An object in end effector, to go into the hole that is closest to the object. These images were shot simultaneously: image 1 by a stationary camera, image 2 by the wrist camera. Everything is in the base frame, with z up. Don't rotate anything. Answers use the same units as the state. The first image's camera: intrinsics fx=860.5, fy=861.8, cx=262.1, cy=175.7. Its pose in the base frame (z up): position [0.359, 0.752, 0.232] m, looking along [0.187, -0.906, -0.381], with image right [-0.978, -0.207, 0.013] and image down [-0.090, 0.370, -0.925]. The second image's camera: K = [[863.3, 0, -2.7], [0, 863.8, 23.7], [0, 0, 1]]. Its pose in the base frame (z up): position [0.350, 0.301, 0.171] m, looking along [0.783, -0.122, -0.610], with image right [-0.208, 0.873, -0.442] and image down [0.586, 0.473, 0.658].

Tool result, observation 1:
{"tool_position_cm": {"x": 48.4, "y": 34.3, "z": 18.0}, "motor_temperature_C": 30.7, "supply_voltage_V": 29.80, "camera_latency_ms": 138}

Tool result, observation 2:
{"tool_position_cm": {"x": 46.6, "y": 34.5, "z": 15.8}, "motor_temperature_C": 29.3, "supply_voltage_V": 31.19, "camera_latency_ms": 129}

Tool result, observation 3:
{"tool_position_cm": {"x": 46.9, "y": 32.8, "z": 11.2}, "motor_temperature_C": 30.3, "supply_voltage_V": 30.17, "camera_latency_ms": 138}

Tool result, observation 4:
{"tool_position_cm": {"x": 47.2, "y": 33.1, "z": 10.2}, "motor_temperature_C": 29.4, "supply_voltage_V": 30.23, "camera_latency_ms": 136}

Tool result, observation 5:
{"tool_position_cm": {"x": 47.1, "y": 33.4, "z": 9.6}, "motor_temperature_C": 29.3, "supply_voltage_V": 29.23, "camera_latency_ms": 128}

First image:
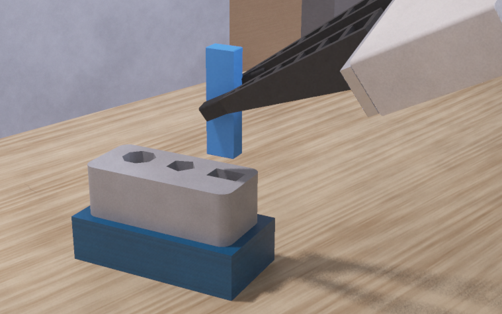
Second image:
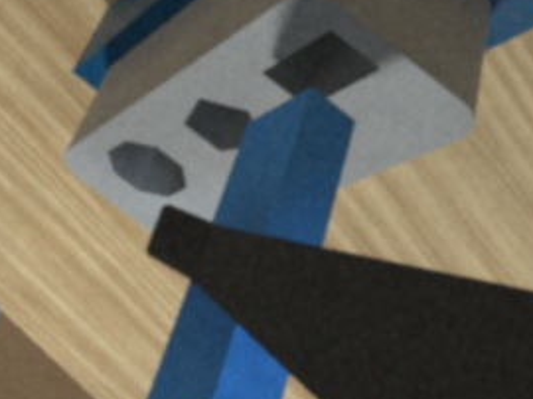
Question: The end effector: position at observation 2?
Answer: {"x": 46.6, "y": 34.5, "z": 15.8}
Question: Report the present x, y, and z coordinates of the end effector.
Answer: {"x": 47.1, "y": 33.4, "z": 9.6}
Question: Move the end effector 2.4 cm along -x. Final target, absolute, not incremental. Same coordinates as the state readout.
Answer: {"x": 44.7, "y": 33.4, "z": 9.6}
